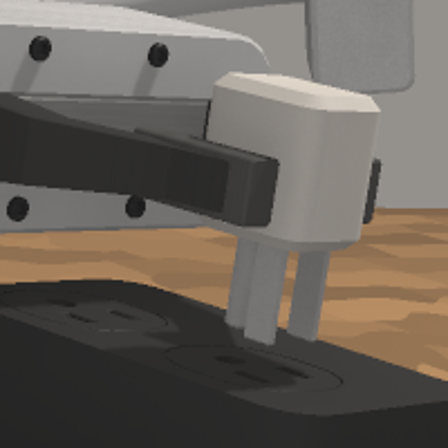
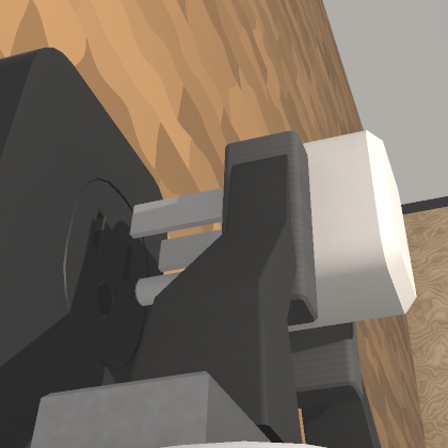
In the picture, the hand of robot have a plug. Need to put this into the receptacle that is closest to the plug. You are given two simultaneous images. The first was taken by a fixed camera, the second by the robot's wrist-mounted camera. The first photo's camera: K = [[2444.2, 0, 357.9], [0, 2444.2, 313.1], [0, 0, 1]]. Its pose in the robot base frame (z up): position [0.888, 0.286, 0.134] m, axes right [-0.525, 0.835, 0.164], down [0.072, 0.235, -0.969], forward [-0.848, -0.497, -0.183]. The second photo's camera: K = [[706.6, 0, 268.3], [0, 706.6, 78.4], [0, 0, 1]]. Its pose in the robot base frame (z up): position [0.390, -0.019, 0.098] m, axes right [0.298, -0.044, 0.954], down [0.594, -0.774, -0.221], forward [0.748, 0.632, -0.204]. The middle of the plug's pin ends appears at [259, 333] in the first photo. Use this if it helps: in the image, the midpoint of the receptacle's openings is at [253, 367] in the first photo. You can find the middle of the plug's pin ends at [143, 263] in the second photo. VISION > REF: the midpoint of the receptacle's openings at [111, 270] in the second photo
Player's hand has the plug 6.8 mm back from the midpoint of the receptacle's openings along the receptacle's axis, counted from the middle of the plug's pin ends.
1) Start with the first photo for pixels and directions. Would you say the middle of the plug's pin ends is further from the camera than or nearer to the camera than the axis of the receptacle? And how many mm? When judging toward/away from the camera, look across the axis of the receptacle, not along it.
Further, 0.2 mm

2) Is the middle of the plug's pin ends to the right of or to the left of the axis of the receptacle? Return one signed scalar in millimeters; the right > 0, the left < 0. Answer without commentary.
0.2

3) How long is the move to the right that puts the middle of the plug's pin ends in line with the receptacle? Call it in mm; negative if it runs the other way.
-0.2

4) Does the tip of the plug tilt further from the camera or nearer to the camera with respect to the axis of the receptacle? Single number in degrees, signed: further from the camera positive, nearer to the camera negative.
0

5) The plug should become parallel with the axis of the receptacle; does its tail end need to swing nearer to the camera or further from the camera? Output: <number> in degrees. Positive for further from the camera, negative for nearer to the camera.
0

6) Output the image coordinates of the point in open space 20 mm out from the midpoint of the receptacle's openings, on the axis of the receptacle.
[269, 266]

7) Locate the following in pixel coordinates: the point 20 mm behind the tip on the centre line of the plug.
[276, 231]

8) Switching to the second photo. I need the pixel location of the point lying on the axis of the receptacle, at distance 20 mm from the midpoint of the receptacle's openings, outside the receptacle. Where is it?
[210, 252]

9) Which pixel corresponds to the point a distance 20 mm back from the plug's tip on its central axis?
[245, 245]

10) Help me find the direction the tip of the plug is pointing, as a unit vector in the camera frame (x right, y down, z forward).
[-0.95, 0.22, 0.20]

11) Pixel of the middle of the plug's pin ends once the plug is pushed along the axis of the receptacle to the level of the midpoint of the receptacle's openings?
[110, 269]

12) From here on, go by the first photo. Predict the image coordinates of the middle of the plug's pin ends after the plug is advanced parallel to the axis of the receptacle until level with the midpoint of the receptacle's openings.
[254, 367]
